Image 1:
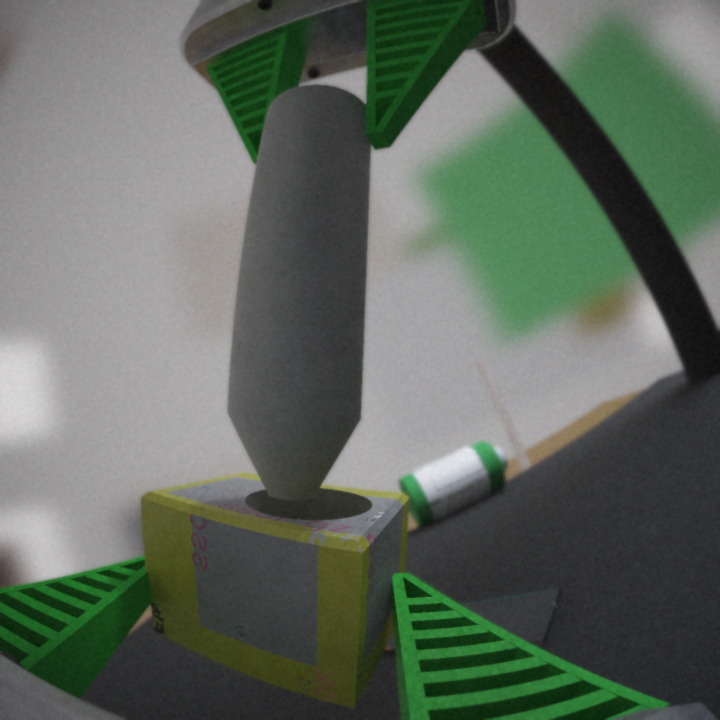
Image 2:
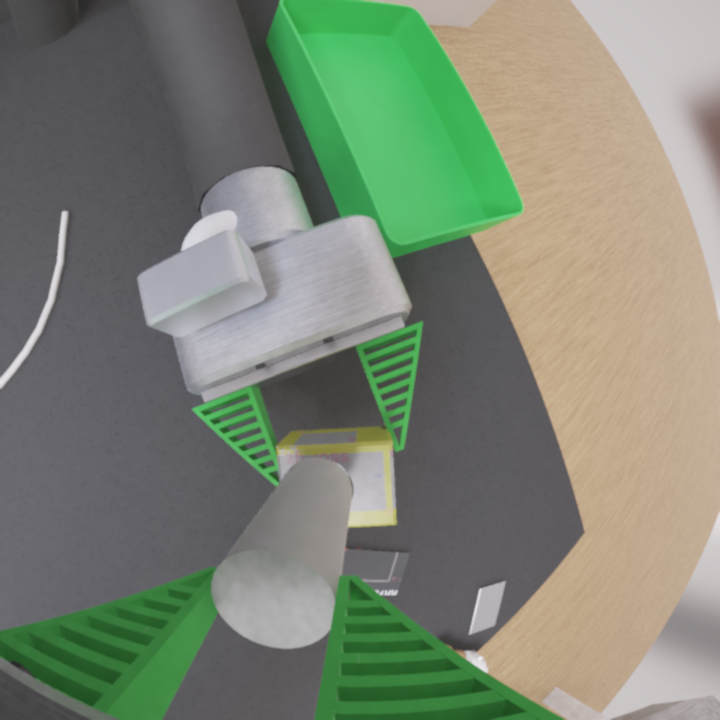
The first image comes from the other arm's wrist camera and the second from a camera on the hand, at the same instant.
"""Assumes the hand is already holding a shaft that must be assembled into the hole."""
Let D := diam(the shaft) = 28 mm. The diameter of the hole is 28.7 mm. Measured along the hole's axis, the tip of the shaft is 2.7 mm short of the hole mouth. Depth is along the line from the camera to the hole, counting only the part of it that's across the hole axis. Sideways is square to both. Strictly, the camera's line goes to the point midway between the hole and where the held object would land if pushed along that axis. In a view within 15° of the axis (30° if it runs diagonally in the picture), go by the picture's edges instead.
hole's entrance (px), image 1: (308, 501)
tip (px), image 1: (291, 494)
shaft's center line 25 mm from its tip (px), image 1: (295, 376)
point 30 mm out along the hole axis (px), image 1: (313, 368)
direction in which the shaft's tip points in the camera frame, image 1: [-0.04, 0.99, -0.12]
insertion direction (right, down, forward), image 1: [-0.04, 0.99, -0.12]
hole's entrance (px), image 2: (321, 489)
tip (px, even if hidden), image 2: (322, 478)
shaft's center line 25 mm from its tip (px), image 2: (314, 498)
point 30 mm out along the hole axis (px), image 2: (311, 515)
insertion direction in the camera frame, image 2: [0.03, -0.01, 1.00]
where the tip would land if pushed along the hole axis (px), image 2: (322, 476)
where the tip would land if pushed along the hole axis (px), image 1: (291, 506)
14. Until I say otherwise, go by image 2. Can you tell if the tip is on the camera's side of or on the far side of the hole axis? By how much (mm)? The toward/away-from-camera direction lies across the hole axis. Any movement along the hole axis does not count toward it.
6.1 mm to the camera's side
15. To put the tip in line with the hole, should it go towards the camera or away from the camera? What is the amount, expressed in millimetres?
6.1 mm away
